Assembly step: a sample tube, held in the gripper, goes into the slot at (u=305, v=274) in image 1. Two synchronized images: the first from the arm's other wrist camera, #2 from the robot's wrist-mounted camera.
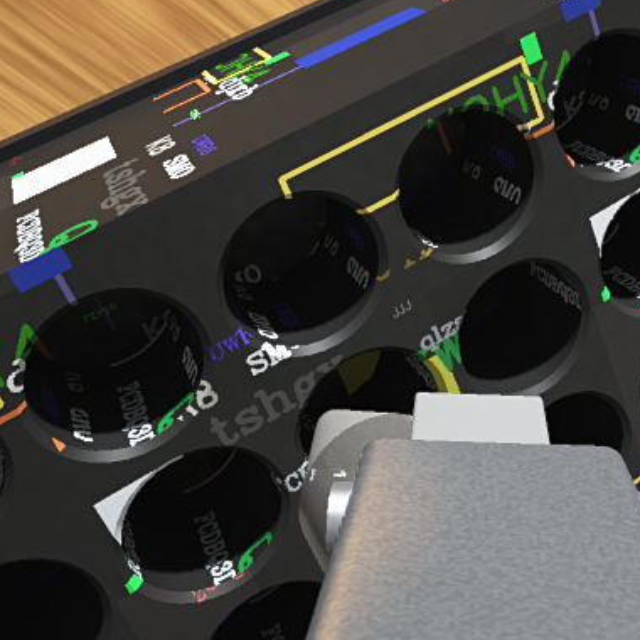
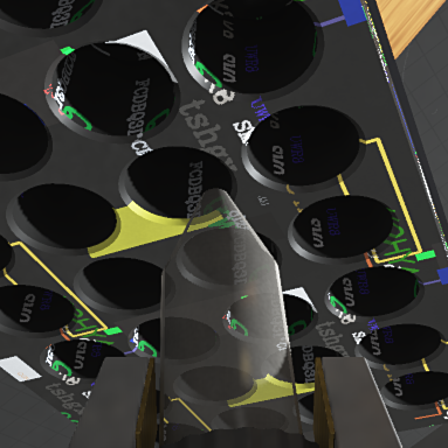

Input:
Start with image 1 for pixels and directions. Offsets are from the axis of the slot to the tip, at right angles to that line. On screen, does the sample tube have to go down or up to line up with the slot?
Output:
Up
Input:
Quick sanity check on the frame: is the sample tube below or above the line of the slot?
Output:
Below
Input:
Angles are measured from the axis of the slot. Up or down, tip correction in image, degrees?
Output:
Up 4°
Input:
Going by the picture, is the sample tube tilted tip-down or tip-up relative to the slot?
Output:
tip-down
